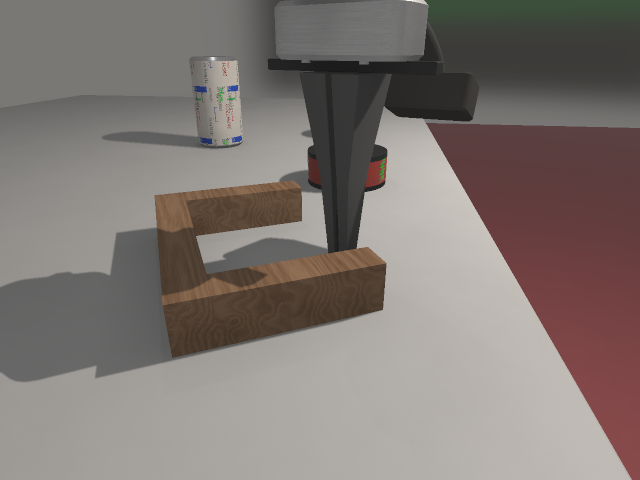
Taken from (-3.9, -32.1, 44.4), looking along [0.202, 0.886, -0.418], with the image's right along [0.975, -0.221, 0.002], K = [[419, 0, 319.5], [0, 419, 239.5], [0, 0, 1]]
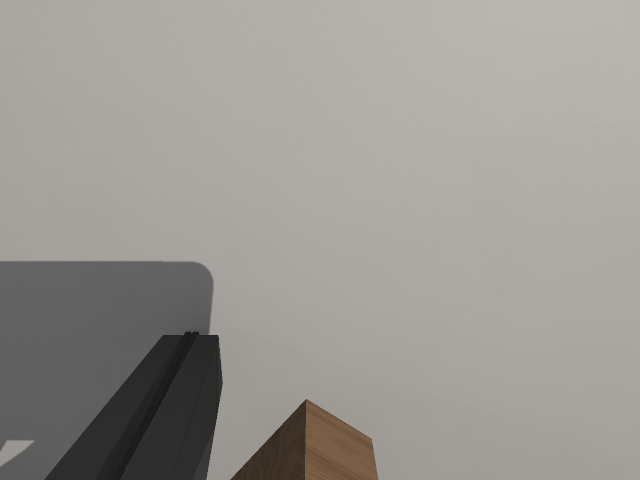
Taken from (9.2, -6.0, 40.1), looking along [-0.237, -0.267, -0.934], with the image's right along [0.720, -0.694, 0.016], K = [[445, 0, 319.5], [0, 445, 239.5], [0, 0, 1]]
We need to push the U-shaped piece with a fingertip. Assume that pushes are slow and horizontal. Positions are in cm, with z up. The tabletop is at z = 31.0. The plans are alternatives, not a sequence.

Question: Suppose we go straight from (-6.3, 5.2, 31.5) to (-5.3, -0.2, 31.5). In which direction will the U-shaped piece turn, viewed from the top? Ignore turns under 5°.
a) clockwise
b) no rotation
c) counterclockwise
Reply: b

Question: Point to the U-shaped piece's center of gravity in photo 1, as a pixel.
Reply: (226, 247)

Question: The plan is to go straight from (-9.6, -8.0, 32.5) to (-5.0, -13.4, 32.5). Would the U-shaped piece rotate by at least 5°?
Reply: Yes.

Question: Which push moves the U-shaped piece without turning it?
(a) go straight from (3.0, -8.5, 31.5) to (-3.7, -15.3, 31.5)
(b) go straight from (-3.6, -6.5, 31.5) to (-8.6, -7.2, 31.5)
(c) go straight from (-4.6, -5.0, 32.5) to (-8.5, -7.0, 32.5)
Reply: (b)

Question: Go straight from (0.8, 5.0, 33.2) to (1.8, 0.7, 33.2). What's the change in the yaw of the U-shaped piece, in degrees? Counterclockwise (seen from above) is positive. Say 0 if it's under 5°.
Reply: -9

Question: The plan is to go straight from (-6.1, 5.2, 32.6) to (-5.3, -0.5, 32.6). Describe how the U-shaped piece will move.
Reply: It slides along with almost no turn.

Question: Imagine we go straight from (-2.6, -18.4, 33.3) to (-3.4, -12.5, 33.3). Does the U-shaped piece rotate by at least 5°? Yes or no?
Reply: No

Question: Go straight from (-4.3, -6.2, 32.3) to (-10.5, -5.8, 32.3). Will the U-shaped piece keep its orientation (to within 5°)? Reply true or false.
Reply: true
